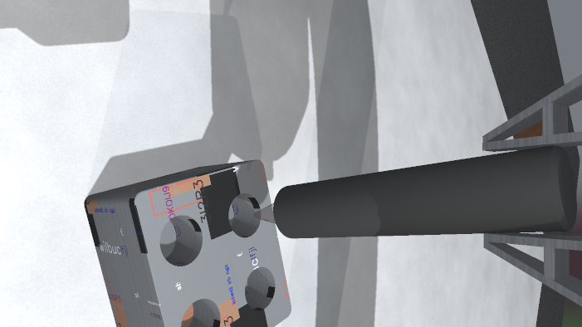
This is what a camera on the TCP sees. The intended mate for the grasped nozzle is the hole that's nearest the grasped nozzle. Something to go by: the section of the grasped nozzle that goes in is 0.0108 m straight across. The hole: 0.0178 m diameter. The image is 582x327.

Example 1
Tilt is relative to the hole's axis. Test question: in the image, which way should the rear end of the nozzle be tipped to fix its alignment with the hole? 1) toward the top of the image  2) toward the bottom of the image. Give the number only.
2
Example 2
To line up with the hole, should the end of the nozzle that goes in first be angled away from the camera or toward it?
toward
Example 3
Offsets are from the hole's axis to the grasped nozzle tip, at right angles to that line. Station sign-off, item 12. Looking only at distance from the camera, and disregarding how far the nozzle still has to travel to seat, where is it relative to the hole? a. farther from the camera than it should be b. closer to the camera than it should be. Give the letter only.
b
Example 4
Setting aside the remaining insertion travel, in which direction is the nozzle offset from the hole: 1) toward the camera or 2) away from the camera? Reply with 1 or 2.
1
